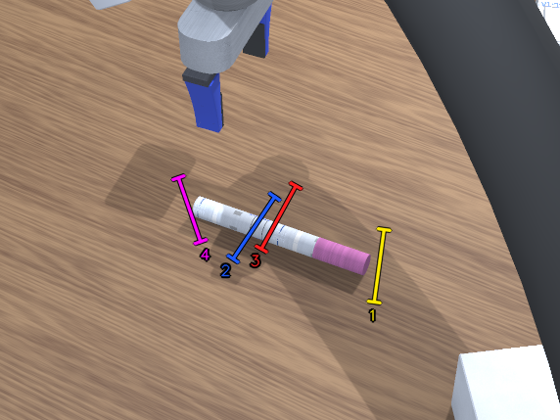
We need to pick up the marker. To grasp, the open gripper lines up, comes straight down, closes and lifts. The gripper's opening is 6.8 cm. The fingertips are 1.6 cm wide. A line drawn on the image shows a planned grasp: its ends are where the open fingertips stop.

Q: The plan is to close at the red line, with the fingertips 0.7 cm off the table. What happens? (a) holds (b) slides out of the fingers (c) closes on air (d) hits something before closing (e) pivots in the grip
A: a
